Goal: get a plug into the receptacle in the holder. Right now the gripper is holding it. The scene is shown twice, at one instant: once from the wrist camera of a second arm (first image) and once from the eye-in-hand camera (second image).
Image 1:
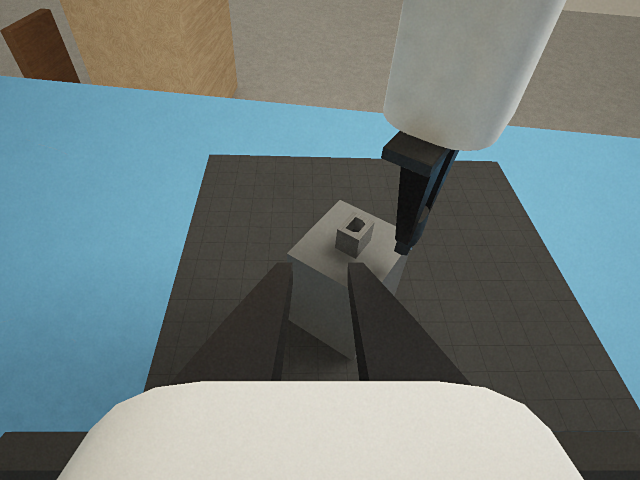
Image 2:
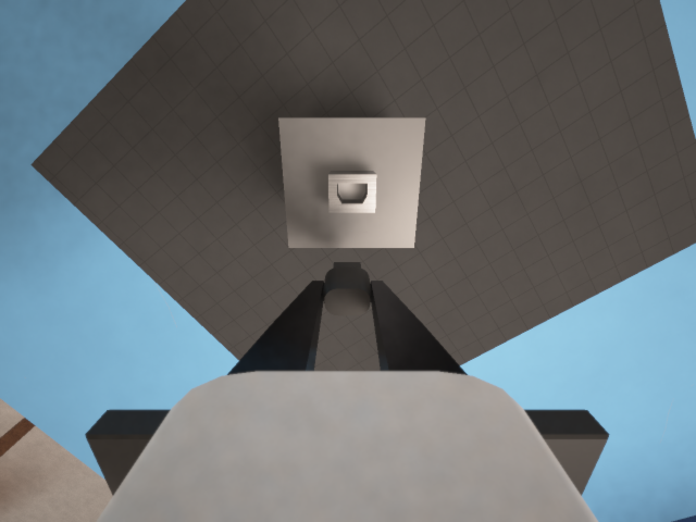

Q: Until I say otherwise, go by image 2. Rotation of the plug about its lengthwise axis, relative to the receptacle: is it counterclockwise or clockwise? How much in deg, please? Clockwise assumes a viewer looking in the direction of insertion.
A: 0.0°

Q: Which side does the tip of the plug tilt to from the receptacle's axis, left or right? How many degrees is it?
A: 0.1° left

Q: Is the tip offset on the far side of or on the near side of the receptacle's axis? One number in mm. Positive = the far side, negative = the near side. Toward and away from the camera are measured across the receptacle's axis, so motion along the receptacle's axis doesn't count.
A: 35.2

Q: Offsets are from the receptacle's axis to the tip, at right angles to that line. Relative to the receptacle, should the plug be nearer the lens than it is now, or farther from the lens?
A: Nearer
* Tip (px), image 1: (404, 248)
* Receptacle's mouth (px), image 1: (356, 225)
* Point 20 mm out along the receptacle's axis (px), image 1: (360, 202)
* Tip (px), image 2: (347, 269)
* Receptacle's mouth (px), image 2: (352, 193)
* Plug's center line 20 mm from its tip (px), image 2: (347, 289)
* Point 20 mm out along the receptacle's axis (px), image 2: (353, 202)
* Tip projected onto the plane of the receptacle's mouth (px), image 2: (347, 267)
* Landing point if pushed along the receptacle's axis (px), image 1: (403, 251)

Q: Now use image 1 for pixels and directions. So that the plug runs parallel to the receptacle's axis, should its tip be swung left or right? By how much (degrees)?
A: 0.6° right

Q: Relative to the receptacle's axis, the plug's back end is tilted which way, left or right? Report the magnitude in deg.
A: 0.6° right
